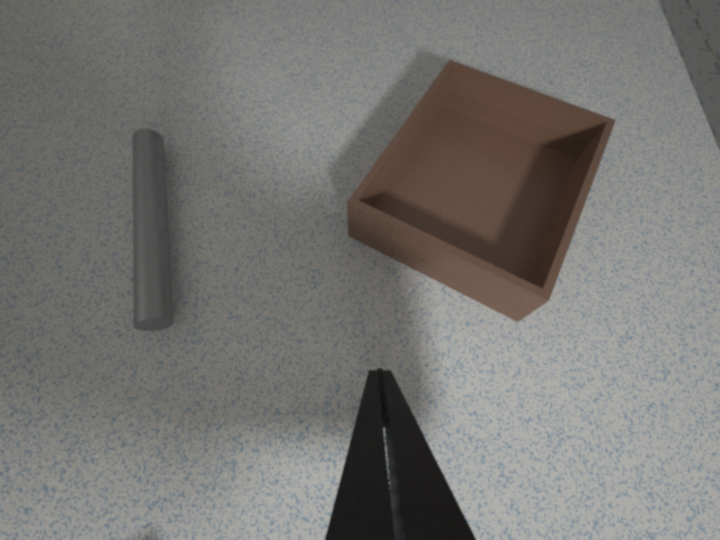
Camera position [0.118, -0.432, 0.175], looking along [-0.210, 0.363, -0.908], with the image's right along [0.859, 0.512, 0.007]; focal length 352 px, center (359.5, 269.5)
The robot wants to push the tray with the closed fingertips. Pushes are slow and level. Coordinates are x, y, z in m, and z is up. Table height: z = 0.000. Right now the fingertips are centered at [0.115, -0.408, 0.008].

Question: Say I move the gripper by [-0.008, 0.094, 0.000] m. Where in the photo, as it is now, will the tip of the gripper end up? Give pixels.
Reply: [450, 221]

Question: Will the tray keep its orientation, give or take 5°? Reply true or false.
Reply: true

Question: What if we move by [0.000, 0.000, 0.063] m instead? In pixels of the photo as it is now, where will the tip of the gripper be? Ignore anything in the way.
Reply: [391, 349]
